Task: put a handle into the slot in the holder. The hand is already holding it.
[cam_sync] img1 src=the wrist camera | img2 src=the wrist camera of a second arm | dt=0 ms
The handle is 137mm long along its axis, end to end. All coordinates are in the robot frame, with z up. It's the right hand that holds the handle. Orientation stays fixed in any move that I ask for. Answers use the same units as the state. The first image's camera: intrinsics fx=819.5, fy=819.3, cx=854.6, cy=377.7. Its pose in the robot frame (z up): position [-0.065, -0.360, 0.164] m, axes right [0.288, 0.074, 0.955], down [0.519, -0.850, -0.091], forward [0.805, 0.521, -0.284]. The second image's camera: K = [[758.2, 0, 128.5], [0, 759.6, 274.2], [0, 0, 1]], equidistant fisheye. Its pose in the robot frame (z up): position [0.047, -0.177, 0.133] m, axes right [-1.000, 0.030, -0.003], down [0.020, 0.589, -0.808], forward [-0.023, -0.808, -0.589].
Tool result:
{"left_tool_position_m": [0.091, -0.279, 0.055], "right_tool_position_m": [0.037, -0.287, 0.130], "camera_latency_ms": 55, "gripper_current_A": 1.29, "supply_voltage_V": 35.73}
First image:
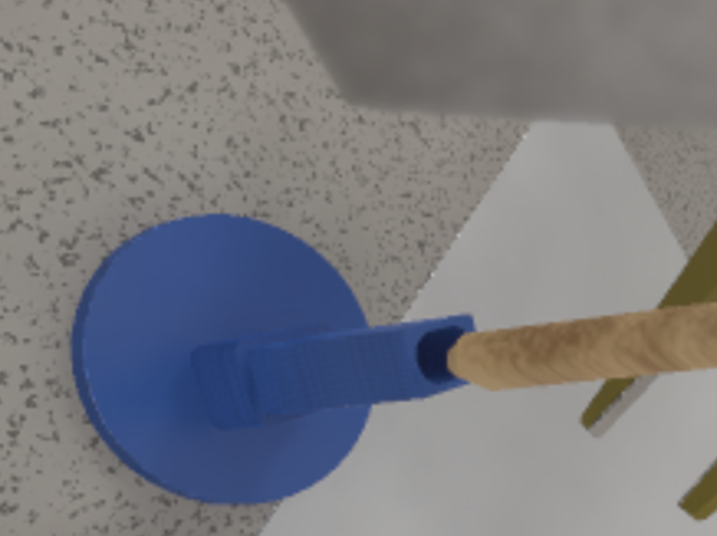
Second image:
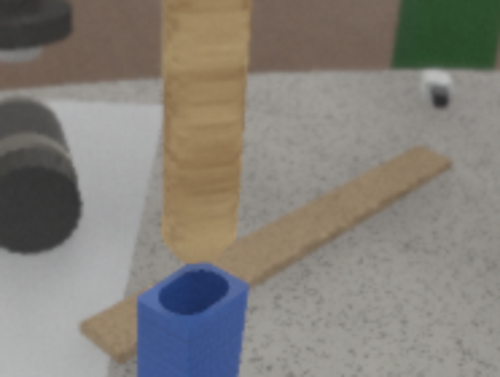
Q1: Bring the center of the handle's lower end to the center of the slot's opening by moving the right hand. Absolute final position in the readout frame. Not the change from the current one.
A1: [0.038, -0.284, 0.124]
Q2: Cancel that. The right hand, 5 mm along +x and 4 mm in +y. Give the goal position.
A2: [0.042, -0.283, 0.130]
